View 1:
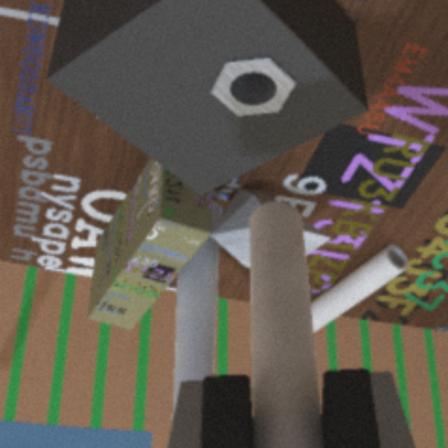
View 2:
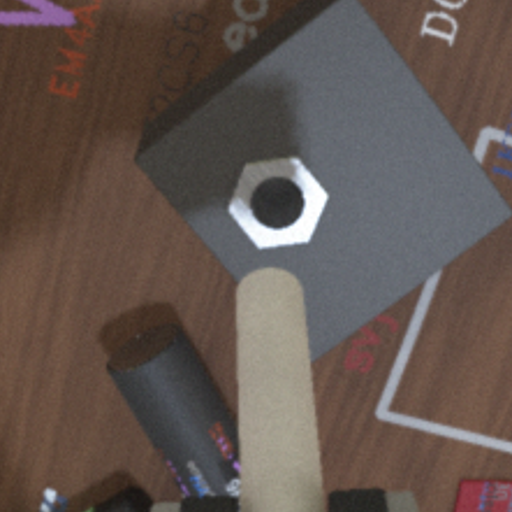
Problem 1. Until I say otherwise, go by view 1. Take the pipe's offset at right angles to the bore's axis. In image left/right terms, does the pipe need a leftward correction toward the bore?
Yes
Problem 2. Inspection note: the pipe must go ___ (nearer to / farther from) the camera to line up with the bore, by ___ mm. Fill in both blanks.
Farther from, 3.1 mm
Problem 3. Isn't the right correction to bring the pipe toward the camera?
No
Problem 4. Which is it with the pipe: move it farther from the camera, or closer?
Move it farther from the camera, 3.1 mm.
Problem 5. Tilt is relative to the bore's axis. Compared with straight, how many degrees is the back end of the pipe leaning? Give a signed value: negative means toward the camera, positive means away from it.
-16°
